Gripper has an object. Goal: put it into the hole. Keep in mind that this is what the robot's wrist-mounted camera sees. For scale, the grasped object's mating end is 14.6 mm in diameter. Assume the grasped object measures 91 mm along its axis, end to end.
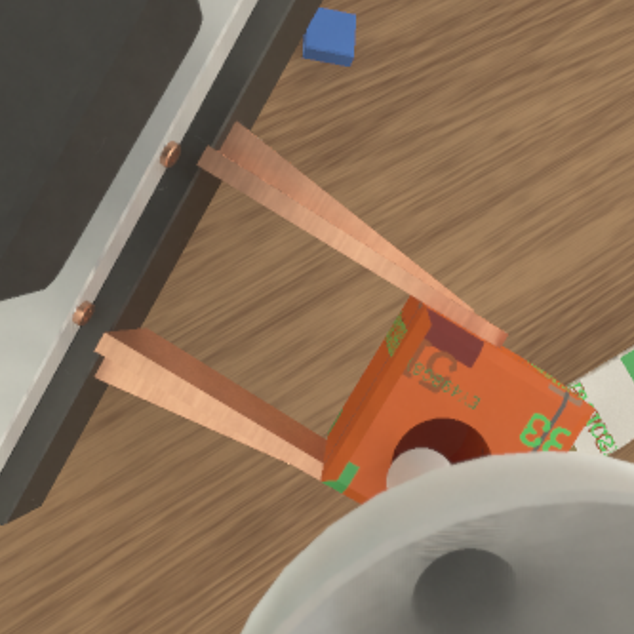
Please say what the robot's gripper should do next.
Swing the object's tail end 2° left, pivoting on its tip. Shift the object 4.2 mm right. Then slide it straight in.
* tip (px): (420, 481)
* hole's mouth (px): (441, 467)
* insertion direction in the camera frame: [-0.03, -0.18, 0.98]
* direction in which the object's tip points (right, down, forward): [-0.08, -0.18, 0.98]
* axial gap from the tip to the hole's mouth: 2.4 mm
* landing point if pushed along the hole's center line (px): (419, 477)
